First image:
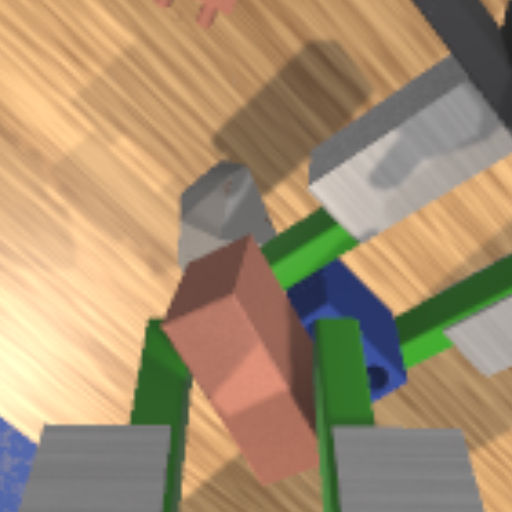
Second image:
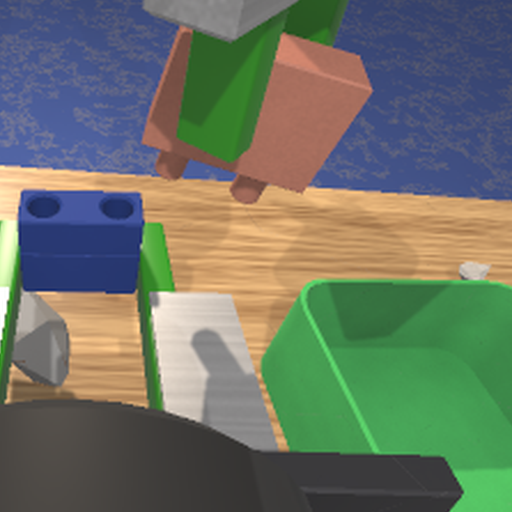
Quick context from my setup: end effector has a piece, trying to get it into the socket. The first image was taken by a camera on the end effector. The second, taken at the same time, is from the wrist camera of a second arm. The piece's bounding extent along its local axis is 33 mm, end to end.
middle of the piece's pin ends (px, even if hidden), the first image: [268, 300]
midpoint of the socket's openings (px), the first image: [348, 357]
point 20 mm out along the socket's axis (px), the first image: [358, 427]
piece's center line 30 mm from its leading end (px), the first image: [250, 386]
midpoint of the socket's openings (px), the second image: [80, 205]
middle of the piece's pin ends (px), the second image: [204, 183]
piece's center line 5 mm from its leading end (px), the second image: [213, 166]
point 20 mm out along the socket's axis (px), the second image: [82, 130]
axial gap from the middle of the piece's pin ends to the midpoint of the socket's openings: 7 mm
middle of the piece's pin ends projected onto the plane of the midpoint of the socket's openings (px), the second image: [199, 209]
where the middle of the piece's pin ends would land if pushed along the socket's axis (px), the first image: [267, 277]

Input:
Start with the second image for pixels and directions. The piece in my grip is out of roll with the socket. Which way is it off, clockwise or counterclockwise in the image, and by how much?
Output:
Clockwise, by 12°.

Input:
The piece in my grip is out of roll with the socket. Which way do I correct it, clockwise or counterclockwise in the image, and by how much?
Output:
Counterclockwise, by 12°.

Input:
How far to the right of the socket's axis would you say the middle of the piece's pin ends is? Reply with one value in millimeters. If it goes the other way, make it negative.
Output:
26

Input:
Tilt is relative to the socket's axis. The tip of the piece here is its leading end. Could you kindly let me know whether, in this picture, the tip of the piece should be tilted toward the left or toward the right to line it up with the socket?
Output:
The tip should be tilted toward the right.

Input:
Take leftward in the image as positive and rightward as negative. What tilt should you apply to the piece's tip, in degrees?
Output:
-11°

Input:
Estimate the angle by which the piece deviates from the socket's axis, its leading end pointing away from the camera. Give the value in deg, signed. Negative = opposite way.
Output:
0

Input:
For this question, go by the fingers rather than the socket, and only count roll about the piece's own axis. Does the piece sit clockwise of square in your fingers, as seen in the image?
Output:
No

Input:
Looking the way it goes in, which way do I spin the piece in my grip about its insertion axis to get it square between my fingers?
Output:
Clockwise

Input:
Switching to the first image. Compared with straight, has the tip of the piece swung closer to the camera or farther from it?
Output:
farther

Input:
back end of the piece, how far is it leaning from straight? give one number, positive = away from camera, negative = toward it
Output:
-10°
